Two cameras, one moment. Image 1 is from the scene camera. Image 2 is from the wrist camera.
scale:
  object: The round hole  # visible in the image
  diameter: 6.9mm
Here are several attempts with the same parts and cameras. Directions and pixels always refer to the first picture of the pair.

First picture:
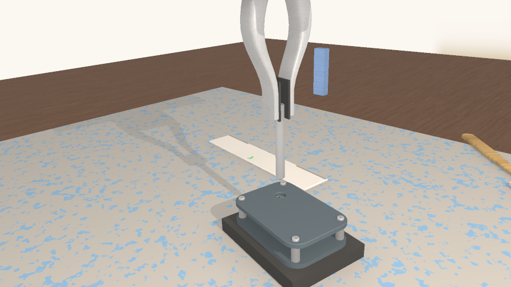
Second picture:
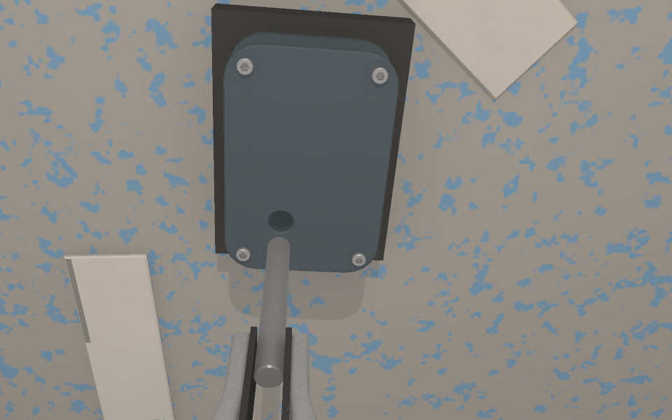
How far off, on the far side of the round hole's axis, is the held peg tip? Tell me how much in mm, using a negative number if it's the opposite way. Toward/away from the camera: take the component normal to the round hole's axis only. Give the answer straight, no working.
0.0

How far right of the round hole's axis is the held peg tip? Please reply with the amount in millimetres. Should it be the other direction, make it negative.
0.0

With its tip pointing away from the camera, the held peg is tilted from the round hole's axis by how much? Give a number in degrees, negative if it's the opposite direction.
0
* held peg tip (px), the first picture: (280, 177)
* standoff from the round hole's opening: 13.1 mm

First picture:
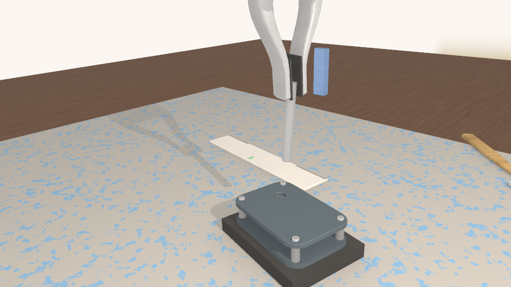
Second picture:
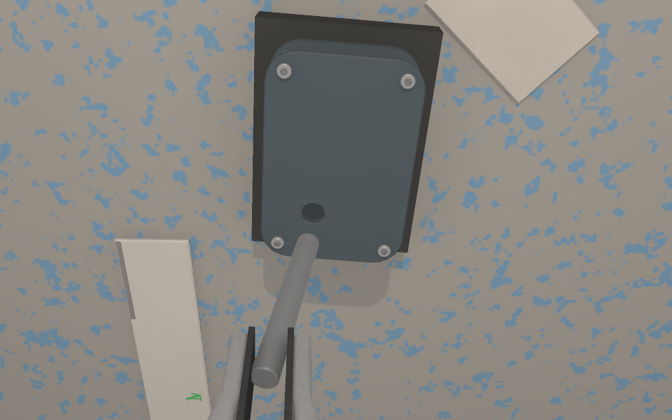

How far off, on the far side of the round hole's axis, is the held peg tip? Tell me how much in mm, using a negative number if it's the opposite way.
-4.9

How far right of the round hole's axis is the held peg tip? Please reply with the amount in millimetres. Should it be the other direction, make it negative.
4.0

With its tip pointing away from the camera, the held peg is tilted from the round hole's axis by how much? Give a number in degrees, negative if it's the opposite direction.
-5
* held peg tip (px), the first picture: (286, 160)
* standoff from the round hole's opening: 27.1 mm

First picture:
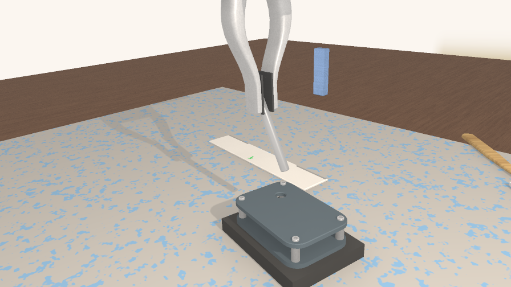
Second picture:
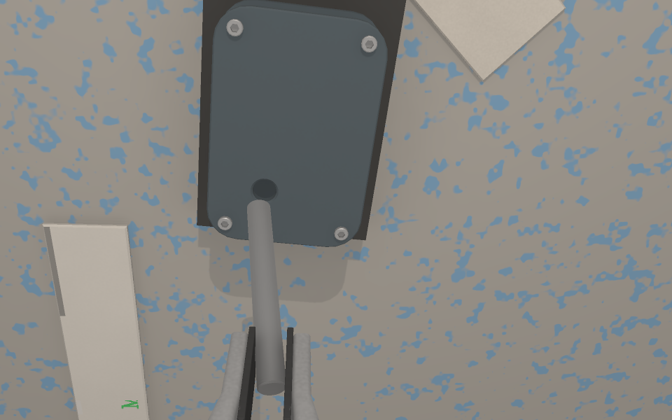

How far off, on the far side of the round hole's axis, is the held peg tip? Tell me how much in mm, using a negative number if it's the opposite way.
-3.1

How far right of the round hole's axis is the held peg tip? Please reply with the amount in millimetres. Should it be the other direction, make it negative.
3.2

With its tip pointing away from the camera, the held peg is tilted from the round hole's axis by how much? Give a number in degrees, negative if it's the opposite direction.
-11
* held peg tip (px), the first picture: (285, 170)
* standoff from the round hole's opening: 19.6 mm

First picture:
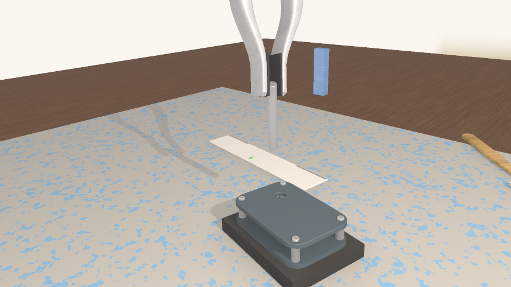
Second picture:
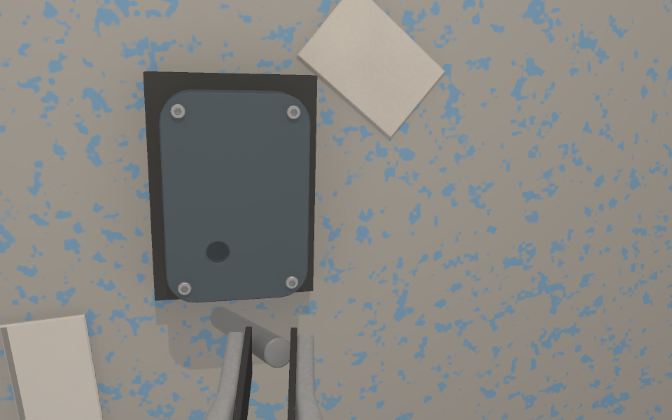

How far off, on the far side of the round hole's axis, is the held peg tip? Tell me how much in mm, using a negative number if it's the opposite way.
7.0

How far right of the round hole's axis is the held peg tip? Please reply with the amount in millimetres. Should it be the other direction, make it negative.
-4.4

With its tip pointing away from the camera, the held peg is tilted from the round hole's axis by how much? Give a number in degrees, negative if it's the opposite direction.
19
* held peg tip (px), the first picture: (273, 148)
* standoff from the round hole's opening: 30.6 mm
